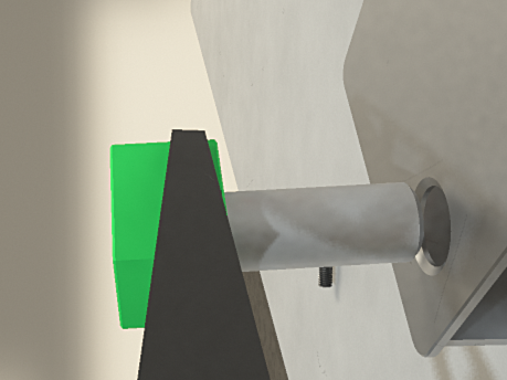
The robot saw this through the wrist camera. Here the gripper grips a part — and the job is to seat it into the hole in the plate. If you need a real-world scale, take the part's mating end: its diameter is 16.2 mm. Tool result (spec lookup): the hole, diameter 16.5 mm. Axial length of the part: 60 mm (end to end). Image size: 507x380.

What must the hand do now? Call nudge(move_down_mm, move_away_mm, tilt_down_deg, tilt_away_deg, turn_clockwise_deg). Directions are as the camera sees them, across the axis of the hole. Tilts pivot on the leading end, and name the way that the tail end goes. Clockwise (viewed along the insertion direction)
nudge(1.0, -0.3, -2, -2, 0)
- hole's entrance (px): (429, 226)
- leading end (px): (410, 221)
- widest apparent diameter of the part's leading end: 66 px
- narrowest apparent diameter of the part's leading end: 24 px
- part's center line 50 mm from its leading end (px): (164, 235)
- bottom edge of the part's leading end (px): (413, 254)
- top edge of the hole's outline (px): (427, 185)
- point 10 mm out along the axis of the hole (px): (380, 226)
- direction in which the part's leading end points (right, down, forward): [1.00, -0.05, 0.04]
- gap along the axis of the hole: 3.6 mm
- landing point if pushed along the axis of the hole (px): (428, 221)
